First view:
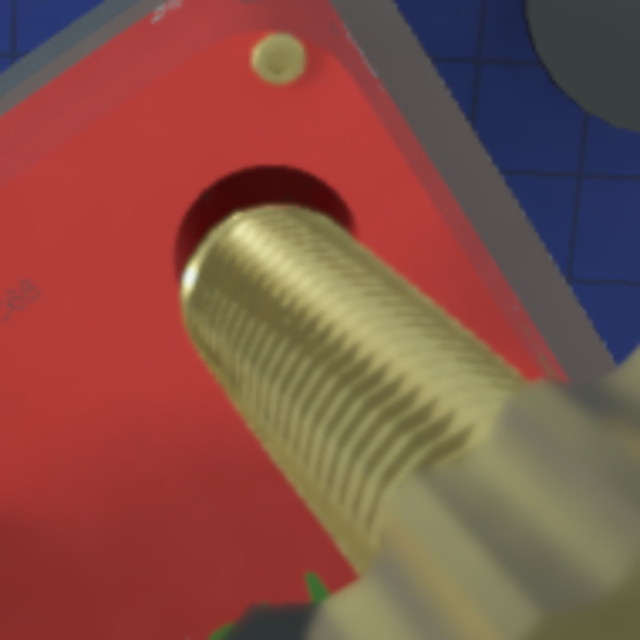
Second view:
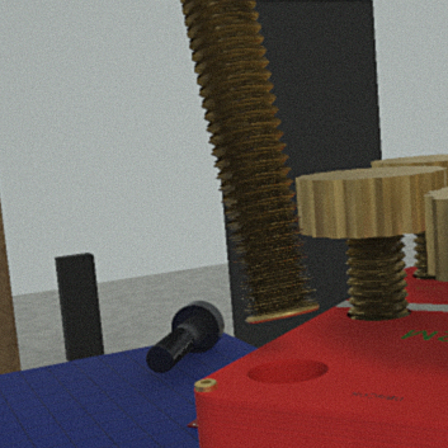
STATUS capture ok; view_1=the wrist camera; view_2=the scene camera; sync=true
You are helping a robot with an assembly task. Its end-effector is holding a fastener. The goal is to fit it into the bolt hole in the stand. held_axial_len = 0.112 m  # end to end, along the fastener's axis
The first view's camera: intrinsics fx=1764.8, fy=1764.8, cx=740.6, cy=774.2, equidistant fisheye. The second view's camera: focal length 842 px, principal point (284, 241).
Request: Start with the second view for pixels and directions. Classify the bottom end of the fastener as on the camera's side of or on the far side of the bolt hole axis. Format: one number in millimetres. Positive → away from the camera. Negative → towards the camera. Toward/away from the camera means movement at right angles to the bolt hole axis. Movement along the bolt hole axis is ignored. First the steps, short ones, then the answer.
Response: The second view: tip at (283, 316), bolt hole at (287, 370)
The first view: tip at (270, 293), bolt hole at (267, 255)
Let g be the gap along the axis, d the offset away from the second view's camera, and s the offset to the right in the second view
s ≈ -0.1 mm
In the second view it looks 13.9 mm out along the axis: 0.96 g + 0.29 d = 13.9
In the first view it looks 0.0 mm across the axis (right is positive): 0.85 d - 0.53 s = 0.0
Solving: g = 14.5 mm, d = -0.1 mm
Answer: -0.1
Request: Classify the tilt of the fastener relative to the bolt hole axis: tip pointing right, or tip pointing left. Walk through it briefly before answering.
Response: Tip at (283, 316)
50 mm back along its center line: (244, 127)
If it were straight, that would be at (268, 120)
The difference has a component of 25.3 px left
At about 3.93 px/mm, that's 25.3 / 3.93 = 6.4 mm
Its tail end leans asin(6.4 / 50) = 7° that way, so its tip points right
Answer: right
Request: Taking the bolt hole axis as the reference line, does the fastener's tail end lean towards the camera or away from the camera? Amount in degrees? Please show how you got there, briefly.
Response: If it were straight, the fastener would be seen about 77° from end-on
It's seen about 88° from end-on
Its tail end leans 88 - 77 = 11° away from the camera, so its tip points towards the camera
Answer: 11° away
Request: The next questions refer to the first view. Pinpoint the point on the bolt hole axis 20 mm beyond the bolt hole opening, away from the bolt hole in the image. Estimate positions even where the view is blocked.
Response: (271, 310)
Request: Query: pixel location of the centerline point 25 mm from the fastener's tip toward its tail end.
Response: (336, 363)
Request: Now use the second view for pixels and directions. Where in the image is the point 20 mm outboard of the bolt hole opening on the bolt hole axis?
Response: (282, 295)
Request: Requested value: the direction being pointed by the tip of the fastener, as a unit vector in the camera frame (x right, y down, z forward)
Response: [0.20, 0.98, -0.05]
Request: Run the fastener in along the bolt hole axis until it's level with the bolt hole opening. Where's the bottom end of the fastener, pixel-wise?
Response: (287, 371)
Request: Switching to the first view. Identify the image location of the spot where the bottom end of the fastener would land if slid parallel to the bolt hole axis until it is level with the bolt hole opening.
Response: (267, 254)
